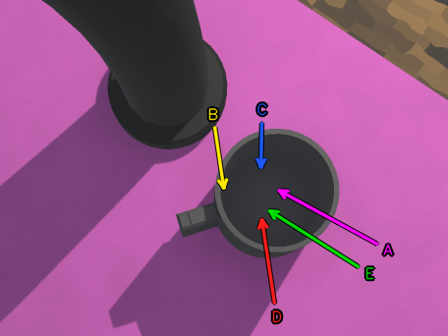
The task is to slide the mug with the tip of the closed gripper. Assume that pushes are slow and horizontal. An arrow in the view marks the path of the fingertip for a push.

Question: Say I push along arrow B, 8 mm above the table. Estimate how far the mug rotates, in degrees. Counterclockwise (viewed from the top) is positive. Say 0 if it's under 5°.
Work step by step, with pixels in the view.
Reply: The push goes from [214, 127] to [223, 188].
In the view, it goes mostly down.
The center of mass is at [262, 201]. Projected to the push's height, it's at [260, 205].
The push's line passes left of the center of mass.
Pushing down, left of the center of mass, turns it counterclockwise.
Answer: 17
